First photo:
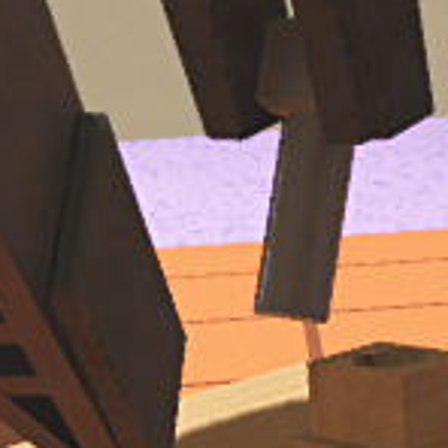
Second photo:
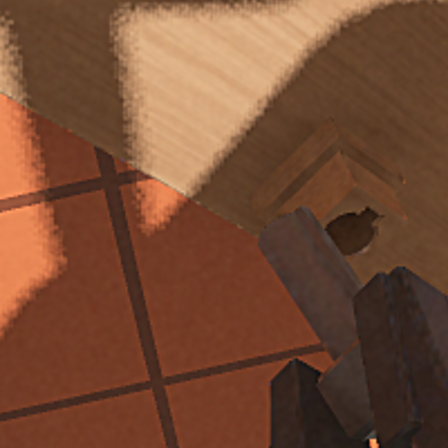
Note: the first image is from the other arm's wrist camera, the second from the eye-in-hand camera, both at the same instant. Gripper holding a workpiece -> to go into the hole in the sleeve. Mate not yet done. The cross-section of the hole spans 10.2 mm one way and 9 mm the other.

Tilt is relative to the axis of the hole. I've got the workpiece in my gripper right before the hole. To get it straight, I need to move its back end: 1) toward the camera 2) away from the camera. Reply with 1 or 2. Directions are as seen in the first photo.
1

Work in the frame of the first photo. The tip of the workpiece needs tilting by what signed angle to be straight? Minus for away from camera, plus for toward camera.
-16.1°

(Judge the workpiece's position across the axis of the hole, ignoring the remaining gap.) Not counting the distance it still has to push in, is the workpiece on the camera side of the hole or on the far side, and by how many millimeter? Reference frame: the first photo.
On the camera side, 12.8 mm.

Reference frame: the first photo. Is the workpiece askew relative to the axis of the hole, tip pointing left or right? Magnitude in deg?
Left, 13.0 degrees

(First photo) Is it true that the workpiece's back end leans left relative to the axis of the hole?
No

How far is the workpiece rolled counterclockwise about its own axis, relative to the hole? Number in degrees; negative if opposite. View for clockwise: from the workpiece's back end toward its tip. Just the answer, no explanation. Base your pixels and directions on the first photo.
4.8
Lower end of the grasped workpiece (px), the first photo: [293, 318]
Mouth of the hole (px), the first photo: [389, 357]
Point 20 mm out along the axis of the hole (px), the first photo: [378, 191]
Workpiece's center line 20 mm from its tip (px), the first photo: [320, 141]
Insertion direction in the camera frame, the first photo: [0.04, 0.96, 0.27]
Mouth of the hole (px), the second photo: [348, 236]
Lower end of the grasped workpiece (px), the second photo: [281, 231]
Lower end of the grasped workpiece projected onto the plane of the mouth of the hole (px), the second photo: [267, 196]
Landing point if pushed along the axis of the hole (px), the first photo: [299, 389]

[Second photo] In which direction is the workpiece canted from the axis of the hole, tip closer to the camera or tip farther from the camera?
Closer

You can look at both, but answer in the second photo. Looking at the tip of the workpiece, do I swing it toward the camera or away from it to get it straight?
Away
